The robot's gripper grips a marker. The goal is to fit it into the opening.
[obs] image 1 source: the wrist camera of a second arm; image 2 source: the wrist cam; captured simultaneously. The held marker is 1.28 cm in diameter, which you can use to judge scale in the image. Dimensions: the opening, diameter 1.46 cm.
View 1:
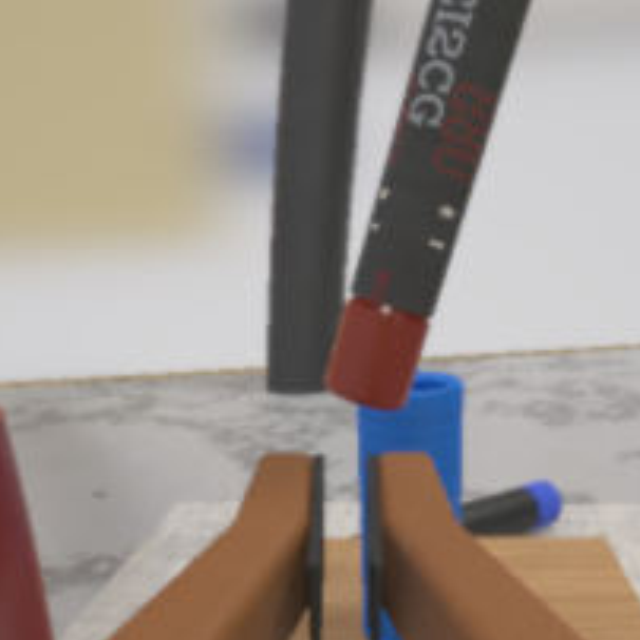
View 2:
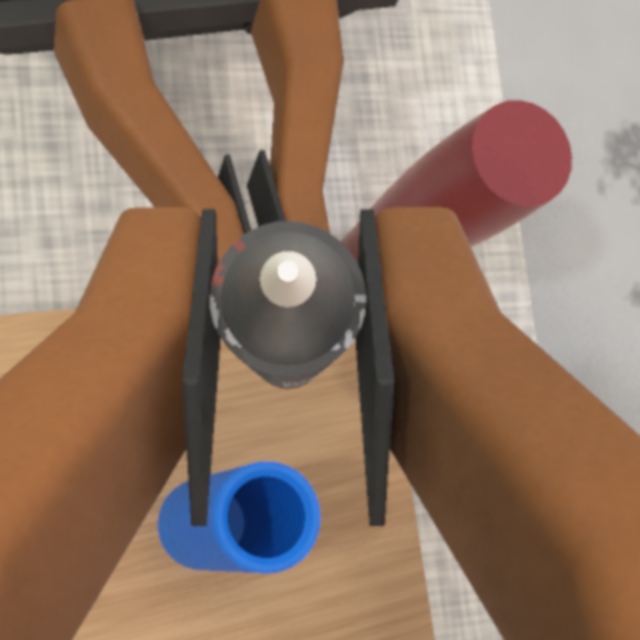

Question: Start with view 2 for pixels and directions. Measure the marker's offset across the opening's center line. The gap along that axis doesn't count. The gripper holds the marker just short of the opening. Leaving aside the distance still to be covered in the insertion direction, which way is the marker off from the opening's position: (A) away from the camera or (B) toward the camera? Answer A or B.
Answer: A
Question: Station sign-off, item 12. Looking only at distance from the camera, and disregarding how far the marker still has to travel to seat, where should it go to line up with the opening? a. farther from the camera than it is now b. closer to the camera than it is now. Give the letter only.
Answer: b
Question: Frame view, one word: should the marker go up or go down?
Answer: down
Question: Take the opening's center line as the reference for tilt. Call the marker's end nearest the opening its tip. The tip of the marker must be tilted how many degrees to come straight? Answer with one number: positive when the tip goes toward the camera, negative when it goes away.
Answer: +18°
